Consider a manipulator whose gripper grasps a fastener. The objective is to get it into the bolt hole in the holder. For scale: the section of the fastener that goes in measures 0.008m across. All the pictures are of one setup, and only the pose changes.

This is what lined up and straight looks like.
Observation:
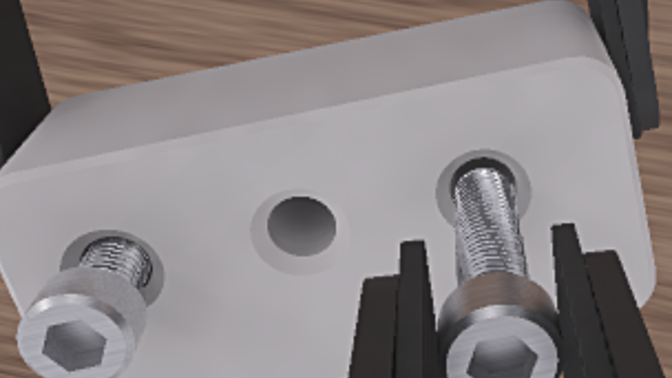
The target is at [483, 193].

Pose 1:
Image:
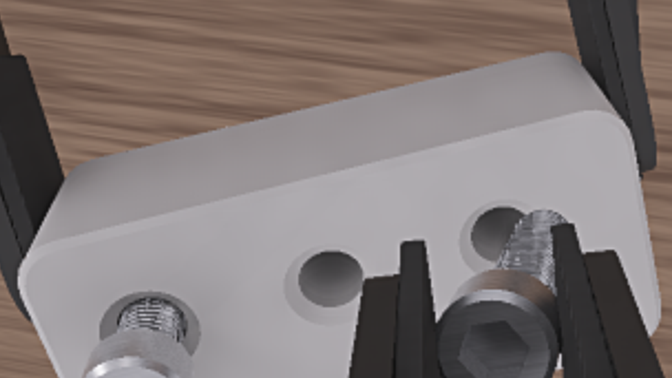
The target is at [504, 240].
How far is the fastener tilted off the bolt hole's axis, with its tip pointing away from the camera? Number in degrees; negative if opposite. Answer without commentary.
15
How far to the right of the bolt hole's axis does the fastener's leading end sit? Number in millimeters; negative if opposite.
5.2
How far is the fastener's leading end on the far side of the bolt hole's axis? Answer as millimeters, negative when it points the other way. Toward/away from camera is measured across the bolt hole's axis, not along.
-2.3
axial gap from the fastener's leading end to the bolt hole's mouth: 7.9 mm

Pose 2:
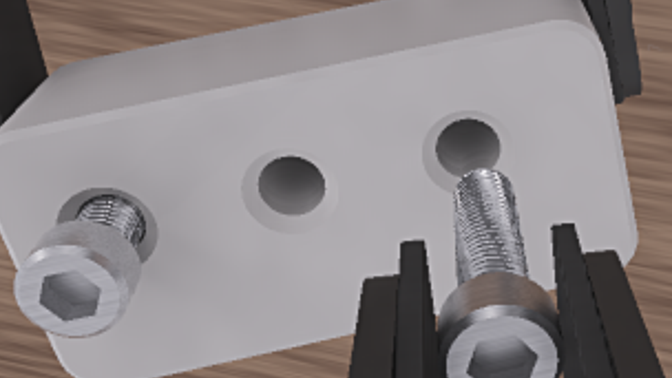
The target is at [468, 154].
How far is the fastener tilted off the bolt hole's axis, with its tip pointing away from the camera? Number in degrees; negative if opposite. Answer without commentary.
0
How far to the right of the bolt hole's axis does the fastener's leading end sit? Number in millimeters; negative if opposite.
1.4
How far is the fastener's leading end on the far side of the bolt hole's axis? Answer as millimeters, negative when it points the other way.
3.1
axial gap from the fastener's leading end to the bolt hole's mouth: 6.7 mm

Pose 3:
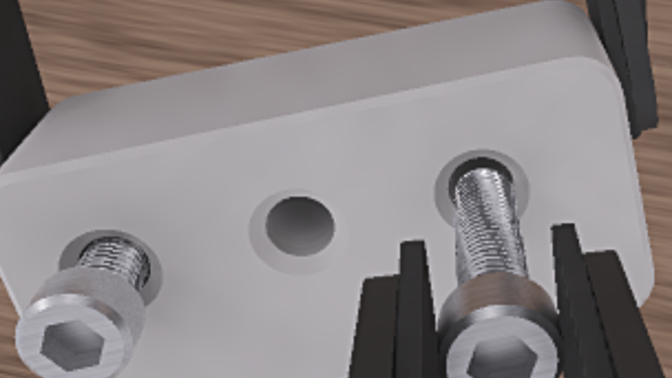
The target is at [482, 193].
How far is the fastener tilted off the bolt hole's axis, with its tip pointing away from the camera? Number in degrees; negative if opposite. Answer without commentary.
0
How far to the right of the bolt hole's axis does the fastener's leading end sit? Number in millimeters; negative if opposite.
0.2
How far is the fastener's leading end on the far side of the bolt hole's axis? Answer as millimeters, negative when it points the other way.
0.0
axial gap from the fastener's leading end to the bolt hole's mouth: 0.5 mm

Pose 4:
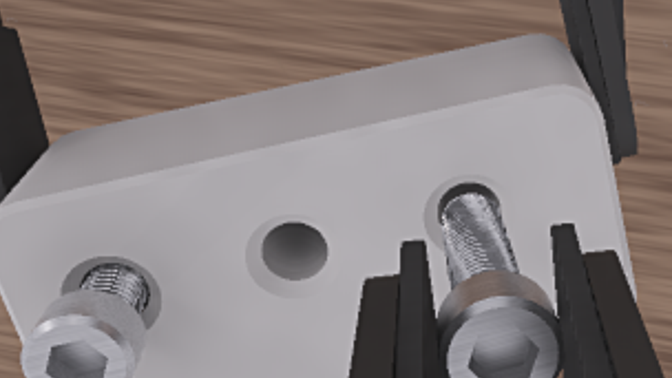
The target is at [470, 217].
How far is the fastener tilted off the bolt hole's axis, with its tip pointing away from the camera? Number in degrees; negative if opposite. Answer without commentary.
3
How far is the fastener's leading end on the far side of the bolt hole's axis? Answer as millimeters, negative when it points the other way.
-1.8
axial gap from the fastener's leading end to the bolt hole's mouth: 5.6 mm

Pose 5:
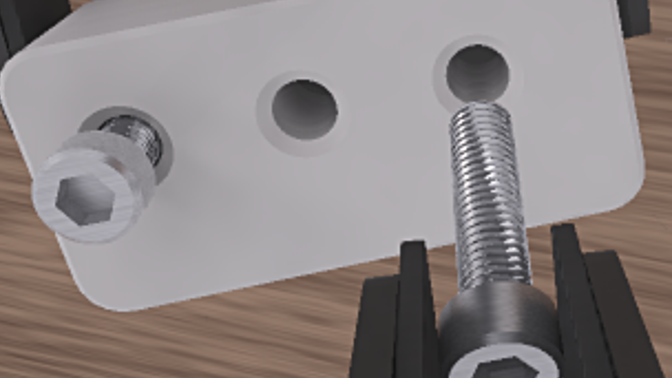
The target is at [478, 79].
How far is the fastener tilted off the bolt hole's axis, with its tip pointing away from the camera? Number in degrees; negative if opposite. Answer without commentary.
-20
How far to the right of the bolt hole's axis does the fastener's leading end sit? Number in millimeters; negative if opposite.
0.1
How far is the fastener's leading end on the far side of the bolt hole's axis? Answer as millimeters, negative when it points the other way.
1.5
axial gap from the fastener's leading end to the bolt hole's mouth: 14.3 mm

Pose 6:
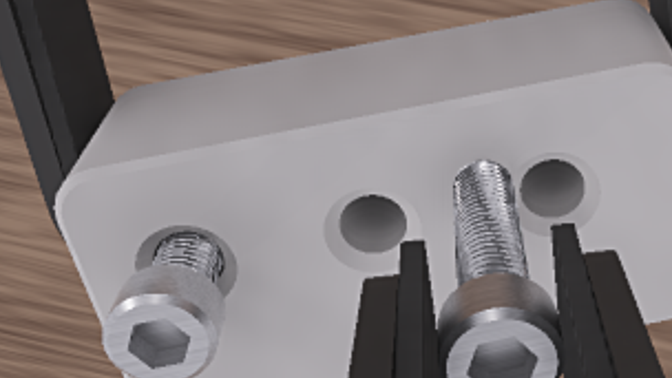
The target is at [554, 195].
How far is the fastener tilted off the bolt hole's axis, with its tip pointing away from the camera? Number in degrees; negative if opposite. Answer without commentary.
0
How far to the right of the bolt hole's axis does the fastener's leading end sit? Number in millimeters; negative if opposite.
-8.8
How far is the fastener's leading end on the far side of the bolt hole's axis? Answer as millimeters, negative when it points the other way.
-3.0
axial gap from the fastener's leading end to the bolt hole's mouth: 0.1 mm

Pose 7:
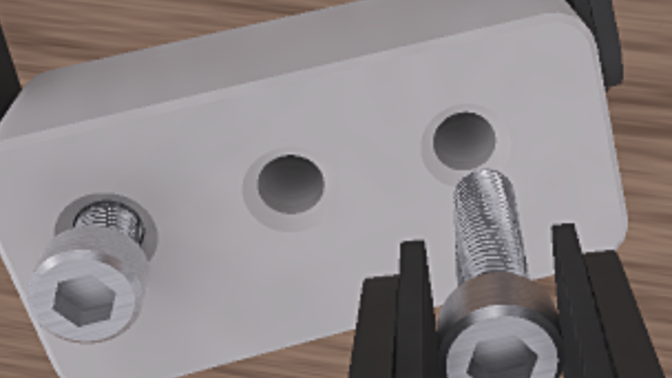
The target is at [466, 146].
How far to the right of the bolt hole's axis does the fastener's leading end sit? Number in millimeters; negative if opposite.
0.0
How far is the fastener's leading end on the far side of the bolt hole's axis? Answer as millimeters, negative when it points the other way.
2.8
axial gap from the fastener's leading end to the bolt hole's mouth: 10.6 mm
